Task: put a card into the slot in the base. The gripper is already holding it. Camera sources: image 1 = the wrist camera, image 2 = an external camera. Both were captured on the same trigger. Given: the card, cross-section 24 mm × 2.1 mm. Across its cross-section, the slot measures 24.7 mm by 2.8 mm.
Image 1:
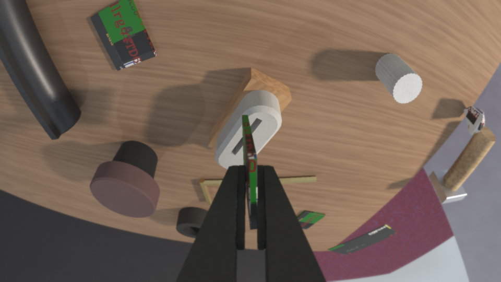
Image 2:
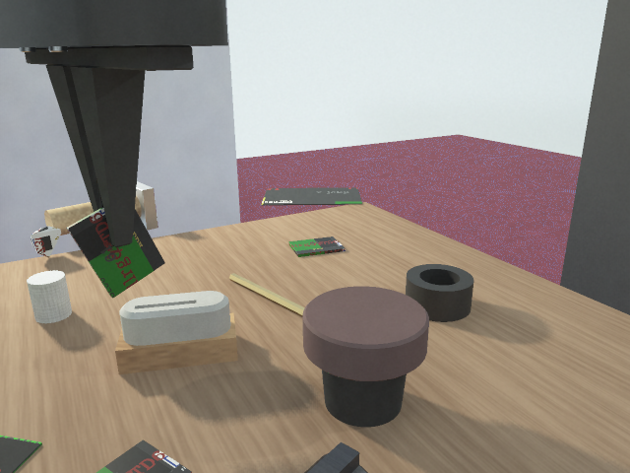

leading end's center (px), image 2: (139, 279)
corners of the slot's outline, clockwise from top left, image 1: (256, 117), (262, 120), (235, 155), (230, 153)
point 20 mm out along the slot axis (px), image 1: (244, 173)
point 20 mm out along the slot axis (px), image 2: (160, 259)
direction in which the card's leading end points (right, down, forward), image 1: [-0.08, -0.43, 0.90]
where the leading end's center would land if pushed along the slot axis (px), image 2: (143, 311)
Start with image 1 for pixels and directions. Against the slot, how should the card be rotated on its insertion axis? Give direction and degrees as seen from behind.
Clockwise 30°
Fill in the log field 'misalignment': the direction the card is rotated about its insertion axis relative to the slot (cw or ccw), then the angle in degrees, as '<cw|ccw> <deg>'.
ccw 30
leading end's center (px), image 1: (245, 145)
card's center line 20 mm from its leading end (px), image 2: (113, 237)
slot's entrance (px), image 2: (165, 304)
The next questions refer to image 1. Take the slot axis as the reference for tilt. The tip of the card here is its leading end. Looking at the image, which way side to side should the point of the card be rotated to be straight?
Right
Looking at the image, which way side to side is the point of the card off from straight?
Left
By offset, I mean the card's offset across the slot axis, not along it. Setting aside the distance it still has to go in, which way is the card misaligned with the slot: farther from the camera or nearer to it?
Nearer
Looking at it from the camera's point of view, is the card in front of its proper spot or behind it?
front
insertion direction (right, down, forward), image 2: [0.01, 0.94, 0.34]
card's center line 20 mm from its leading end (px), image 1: (249, 173)
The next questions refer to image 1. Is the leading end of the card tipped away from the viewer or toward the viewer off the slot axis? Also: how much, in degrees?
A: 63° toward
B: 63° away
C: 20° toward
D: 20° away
D
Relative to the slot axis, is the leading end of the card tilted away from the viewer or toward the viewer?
away
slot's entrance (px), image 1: (245, 137)
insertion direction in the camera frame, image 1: [0.00, -0.70, 0.71]
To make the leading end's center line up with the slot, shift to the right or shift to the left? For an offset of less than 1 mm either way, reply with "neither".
neither
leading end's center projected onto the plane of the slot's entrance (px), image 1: (246, 121)
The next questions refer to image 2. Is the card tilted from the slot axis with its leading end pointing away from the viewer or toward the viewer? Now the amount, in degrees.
3° away
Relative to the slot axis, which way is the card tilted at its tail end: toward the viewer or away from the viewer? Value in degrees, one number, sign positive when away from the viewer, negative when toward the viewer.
-3
